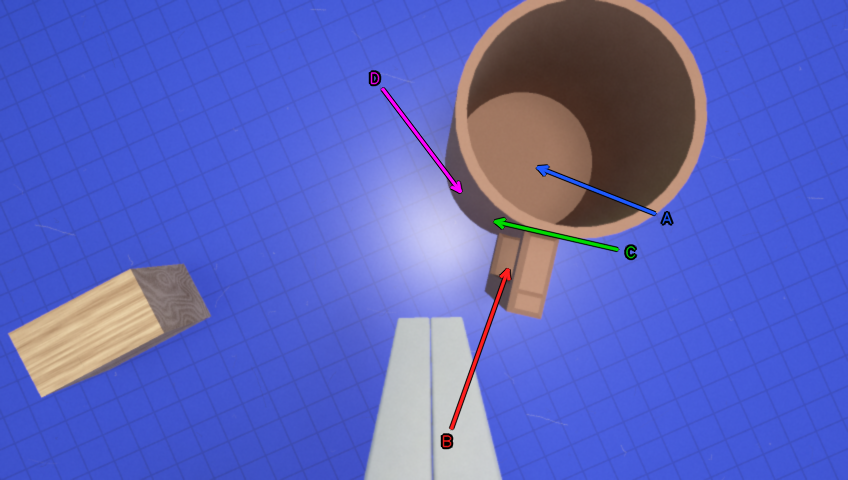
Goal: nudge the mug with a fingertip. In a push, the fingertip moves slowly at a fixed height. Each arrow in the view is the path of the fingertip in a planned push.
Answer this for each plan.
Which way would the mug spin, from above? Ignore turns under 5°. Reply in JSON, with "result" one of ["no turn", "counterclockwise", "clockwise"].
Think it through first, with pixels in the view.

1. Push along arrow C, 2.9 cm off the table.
Center of mass: [536, 161]
Path: [617, 249] to [495, 221]
Looking along the push, its line passes 2.7 cm left of the center of mass.
Pushing on the left turns it clockwise.
Answer: {"result": "clockwise"}
